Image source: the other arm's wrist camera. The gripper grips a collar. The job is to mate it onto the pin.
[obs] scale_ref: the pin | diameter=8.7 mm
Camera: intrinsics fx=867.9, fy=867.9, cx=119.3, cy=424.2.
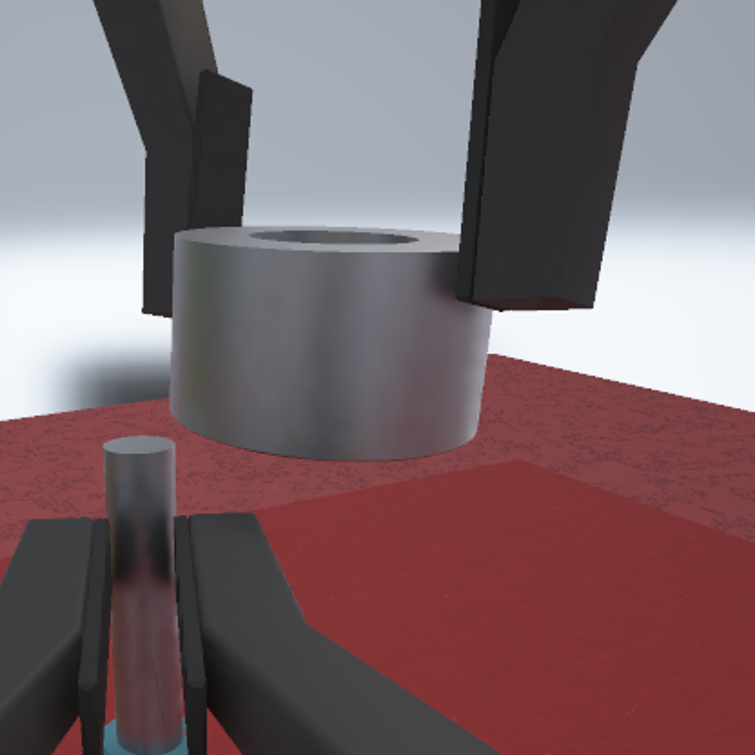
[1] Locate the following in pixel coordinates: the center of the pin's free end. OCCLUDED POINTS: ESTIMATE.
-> (138, 444)
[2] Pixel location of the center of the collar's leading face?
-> (317, 414)
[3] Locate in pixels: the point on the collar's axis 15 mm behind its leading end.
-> (327, 295)
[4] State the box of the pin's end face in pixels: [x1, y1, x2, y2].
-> [102, 435, 174, 454]
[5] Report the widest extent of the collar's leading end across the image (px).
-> 306
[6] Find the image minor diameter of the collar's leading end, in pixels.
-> 81
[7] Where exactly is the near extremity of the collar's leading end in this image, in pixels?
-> (334, 462)
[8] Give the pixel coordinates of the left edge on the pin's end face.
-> (102, 445)
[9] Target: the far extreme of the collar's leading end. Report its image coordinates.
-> (305, 379)
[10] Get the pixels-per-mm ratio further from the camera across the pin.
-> 2.2
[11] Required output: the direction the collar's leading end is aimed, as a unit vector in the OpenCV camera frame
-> [-0.01, 0.96, 0.29]
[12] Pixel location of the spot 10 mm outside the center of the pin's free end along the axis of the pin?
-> (135, 362)
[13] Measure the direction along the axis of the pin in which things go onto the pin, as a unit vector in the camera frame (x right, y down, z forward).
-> [0.04, 0.97, 0.23]
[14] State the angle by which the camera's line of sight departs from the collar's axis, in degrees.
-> 74
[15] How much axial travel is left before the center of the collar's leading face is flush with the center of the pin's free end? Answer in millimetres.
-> 1.7 mm
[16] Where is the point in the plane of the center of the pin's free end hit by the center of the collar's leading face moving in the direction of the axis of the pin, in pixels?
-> (317, 427)
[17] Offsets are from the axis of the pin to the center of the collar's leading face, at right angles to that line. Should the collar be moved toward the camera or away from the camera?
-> toward the camera
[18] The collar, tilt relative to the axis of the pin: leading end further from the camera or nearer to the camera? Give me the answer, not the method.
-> Further
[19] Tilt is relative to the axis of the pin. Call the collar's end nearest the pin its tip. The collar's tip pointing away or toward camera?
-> away
